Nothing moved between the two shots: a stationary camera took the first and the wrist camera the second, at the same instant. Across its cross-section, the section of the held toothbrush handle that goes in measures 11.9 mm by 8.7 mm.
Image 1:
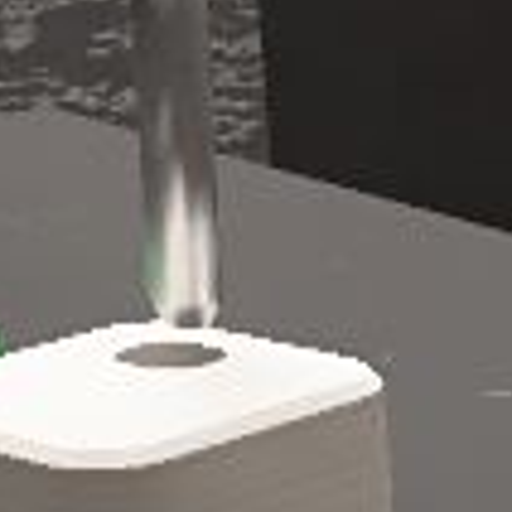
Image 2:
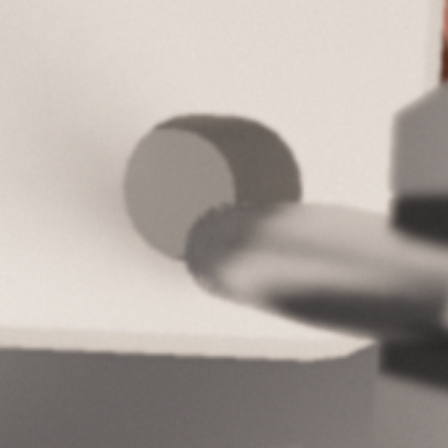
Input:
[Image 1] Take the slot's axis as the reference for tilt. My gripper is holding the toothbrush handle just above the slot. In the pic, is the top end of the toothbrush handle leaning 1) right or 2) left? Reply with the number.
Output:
1

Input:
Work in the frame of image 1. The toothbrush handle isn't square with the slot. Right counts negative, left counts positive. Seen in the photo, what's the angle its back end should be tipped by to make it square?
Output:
2°

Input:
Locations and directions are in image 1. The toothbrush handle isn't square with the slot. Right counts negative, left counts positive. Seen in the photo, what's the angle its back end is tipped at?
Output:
-2°

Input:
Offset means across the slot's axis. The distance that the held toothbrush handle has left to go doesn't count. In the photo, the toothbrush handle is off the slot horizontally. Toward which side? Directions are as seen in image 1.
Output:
The right side

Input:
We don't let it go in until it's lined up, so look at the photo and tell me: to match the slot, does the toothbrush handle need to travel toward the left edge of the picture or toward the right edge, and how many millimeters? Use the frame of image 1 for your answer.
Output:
Toward the left edge, 3 mm

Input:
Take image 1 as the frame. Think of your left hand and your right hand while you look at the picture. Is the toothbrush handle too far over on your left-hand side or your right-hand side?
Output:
It's too far over on the right-hand side.

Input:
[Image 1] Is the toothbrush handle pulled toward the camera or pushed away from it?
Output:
pushed
